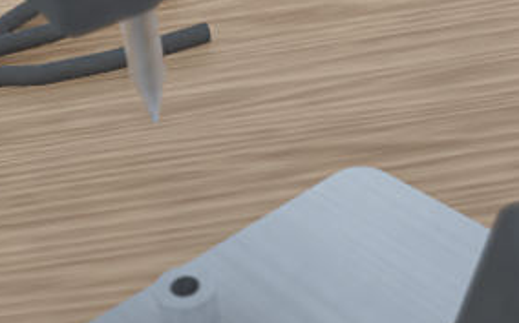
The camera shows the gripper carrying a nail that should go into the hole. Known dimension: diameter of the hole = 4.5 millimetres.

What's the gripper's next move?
It's lined up and straight, so guide it straight in.
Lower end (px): [155, 121]
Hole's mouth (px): [184, 286]
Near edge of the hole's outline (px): [186, 297]
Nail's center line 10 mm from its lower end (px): [141, 38]
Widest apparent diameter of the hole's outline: 31 px
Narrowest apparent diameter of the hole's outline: 21 px

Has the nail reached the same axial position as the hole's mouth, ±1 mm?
No
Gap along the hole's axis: 26.7 mm
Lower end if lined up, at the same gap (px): [157, 120]
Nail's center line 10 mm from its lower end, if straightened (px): [141, 38]
